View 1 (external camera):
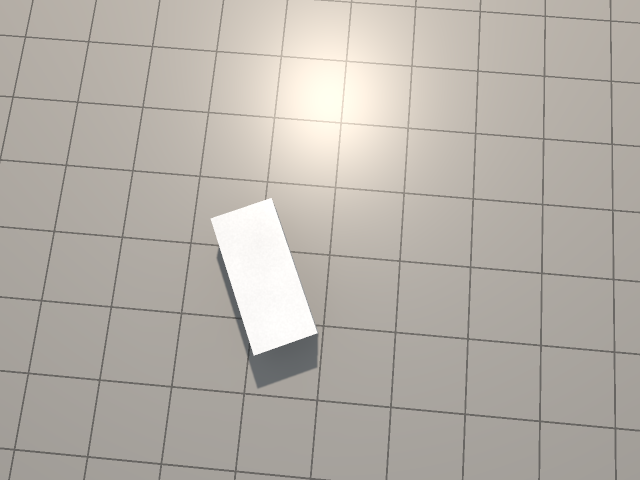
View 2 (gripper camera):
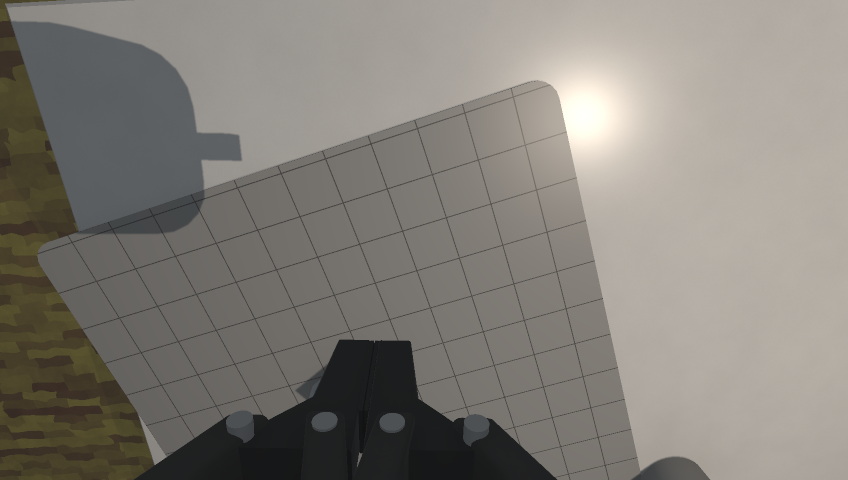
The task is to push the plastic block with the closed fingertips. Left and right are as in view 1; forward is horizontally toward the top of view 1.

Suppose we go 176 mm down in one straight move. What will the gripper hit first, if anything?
The table
